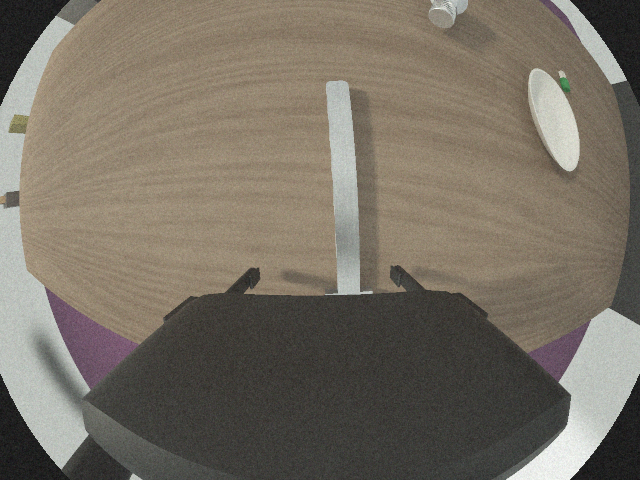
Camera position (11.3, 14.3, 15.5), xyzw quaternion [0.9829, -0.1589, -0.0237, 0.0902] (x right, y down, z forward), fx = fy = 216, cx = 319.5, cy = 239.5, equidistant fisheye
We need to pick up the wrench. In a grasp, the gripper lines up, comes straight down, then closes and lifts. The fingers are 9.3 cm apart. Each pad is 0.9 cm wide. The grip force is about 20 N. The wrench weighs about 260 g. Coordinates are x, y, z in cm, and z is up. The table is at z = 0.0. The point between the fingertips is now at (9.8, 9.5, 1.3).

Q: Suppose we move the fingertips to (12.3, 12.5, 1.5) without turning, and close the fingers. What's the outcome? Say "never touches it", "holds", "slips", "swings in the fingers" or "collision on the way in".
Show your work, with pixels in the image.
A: Open fingertips: (276, 223) and (412, 221)
Their height above the table: 1.5 cm
Way in: clear.
Between the pads: nothing. They close 0.5 cm short of it.
Answer: never touches it

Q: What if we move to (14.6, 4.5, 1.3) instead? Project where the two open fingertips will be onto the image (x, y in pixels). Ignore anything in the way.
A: (344, 314) and (452, 304)

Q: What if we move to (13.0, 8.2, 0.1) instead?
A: (308, 272) and (424, 268)

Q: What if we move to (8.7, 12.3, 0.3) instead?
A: (237, 239) and (362, 237)
